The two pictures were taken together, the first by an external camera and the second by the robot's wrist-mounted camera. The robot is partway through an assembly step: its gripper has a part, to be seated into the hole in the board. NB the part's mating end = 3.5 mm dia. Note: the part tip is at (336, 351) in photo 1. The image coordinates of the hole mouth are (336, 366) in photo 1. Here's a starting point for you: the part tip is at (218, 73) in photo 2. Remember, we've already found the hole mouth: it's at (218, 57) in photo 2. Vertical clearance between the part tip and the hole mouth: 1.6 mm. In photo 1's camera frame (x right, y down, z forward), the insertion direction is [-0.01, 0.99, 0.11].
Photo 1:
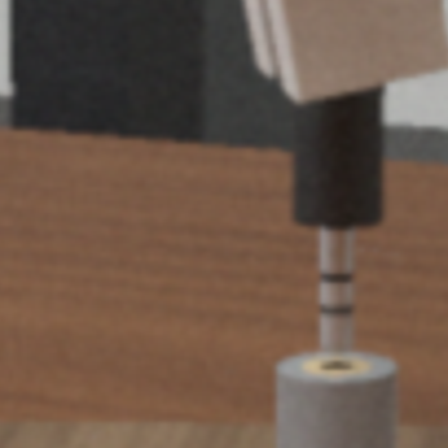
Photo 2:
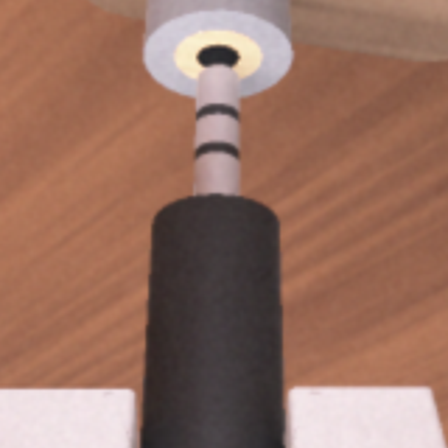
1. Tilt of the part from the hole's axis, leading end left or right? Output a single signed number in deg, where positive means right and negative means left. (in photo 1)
-0.4

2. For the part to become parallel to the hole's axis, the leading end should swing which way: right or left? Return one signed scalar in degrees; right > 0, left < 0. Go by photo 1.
0.4

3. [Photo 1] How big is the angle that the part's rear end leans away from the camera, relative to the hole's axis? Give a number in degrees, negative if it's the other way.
-0.5

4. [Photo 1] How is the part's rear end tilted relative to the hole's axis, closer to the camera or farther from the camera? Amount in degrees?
closer, 0.5°
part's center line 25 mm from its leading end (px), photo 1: (338, 116)
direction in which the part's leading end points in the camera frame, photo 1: [-0.01, 0.99, 0.12]
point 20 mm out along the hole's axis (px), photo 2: (217, 280)
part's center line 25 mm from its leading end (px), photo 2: (213, 372)
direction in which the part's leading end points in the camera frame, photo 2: [-0.01, -0.74, 0.67]
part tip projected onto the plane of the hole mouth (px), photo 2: (218, 57)
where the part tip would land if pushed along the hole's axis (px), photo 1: (336, 366)
